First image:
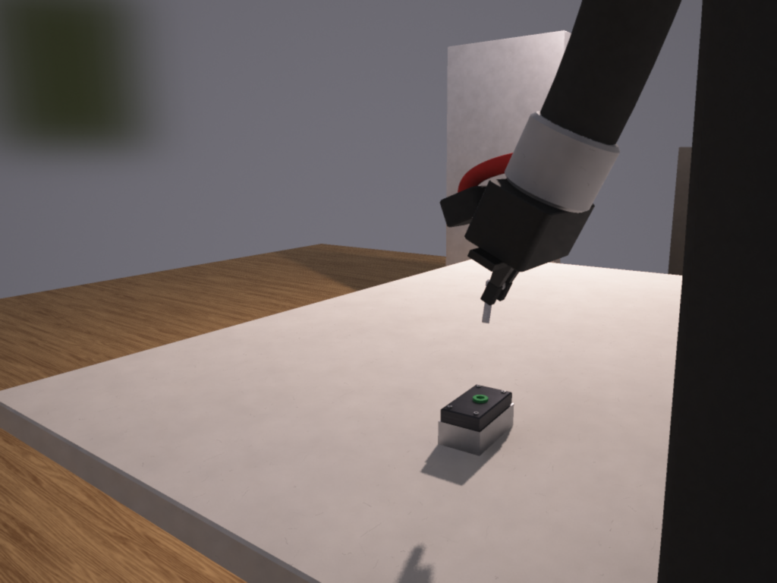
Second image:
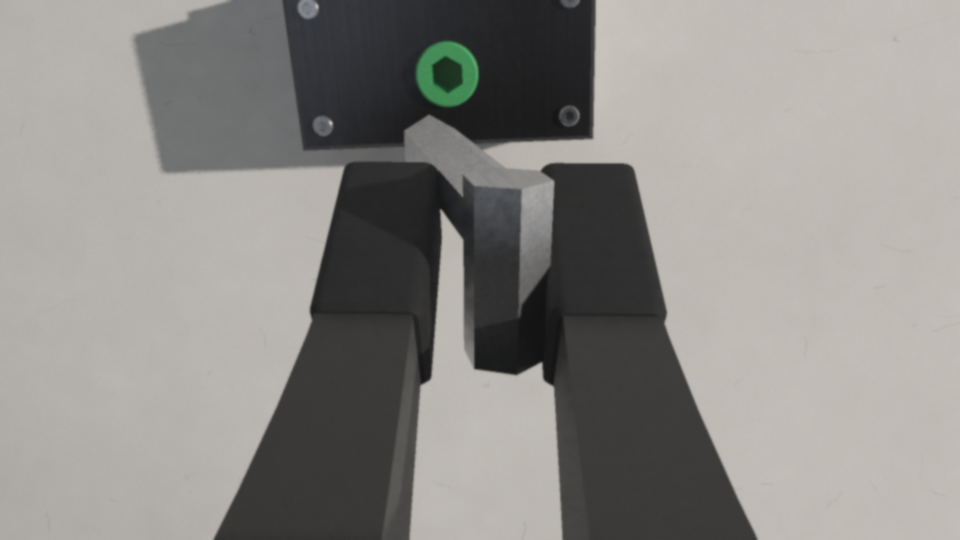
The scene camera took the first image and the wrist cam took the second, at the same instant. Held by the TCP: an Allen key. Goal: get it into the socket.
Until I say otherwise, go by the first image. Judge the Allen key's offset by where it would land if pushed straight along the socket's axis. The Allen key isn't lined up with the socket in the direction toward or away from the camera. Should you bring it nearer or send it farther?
Nearer

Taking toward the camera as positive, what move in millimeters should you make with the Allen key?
0.6 mm

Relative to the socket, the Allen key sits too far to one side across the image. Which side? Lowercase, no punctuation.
right

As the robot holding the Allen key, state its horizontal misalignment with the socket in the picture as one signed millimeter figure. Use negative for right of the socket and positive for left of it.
-2.6 mm

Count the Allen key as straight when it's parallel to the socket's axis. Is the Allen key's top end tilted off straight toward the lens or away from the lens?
Away from the lens, 14 degrees.

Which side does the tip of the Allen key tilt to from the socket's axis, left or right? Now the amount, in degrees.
Left, 7°

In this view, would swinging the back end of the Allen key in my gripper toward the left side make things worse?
No
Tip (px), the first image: [485, 323]
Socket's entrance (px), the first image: [480, 397]
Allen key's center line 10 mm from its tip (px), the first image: [487, 310]
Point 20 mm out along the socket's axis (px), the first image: [480, 374]
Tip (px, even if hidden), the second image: [429, 143]
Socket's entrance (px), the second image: [446, 75]
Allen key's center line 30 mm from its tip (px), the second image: [499, 215]
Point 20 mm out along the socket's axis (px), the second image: [439, 85]
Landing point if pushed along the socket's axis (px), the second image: [455, 85]
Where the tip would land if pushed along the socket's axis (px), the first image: [483, 397]

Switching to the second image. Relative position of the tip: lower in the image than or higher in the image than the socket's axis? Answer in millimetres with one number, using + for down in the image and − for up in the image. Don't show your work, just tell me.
2.1

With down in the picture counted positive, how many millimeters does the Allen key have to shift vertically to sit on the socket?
-2.1 mm
